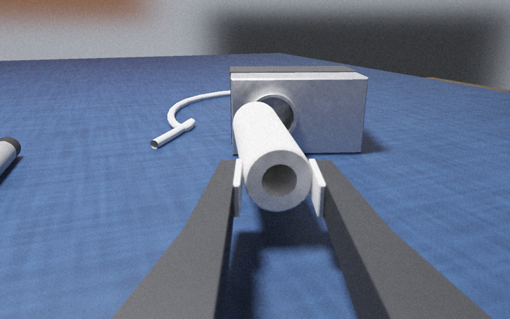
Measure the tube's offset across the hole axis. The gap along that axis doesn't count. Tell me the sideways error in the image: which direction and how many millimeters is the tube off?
Left, 12 mm

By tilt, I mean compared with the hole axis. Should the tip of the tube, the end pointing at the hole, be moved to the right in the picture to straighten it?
Yes

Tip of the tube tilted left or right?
Left

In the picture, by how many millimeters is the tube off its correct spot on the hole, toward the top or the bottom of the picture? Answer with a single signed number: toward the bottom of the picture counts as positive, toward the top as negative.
-1 mm
